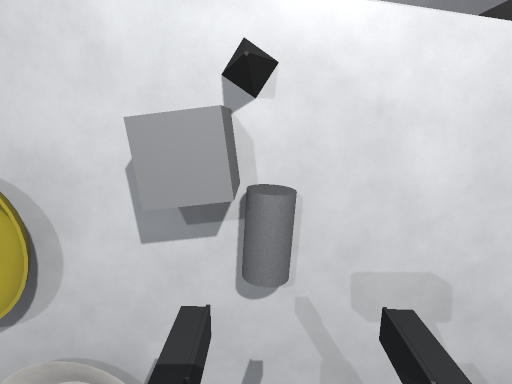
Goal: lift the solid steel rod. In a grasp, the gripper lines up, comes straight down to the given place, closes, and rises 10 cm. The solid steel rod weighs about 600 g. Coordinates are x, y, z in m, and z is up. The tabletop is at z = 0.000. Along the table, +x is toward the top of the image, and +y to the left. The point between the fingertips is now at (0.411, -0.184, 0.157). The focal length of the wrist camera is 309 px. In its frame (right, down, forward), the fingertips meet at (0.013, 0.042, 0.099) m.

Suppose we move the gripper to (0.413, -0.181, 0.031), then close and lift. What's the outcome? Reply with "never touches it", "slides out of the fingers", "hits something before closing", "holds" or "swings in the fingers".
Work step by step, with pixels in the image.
Open fingertips: (234, 207) and (309, 208)
Their height above the table: 0.031 m
Way in: clear.
The fingers overlap it by 0.007 m from their tips.
They meet a corner or a slope.
That's too steep for friction to hold.
Answer: slides out of the fingers

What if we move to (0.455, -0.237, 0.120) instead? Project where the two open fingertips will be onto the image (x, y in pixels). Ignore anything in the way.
(352, 168) and (488, 169)
